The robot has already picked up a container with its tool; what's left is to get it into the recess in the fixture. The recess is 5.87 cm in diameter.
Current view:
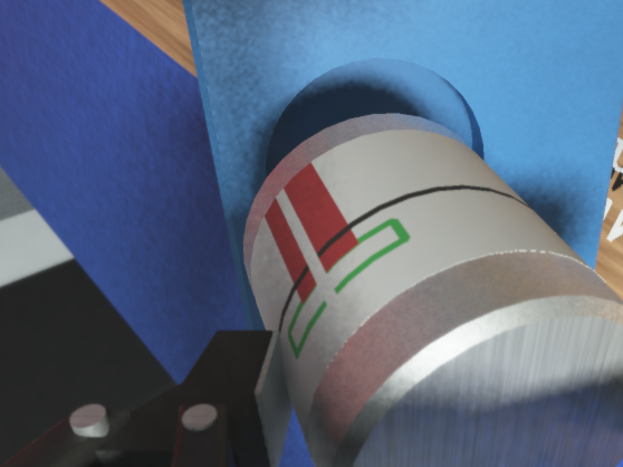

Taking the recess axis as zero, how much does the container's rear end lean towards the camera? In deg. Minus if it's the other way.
-6
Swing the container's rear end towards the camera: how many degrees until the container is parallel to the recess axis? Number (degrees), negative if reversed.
6
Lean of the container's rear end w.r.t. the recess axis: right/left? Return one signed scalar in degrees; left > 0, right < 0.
-6
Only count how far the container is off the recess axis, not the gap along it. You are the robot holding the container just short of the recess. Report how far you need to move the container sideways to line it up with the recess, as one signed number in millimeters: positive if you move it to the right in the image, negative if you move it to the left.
+7.4 mm
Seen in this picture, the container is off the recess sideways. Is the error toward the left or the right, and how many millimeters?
Toward the left, 7.4 mm
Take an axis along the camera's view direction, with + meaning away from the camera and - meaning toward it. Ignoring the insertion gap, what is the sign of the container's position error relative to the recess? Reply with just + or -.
-
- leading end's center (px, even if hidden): (371, 234)
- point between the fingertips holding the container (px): (464, 370)
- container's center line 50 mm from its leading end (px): (467, 385)
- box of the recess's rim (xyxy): [266, 58, 483, 268]
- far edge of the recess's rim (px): (414, 258)
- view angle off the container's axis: 36 degrees
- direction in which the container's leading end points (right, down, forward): [-0.39, -0.61, 0.69]
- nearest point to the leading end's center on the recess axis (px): (410, 239)
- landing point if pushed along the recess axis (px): (345, 167)
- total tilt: 9 degrees
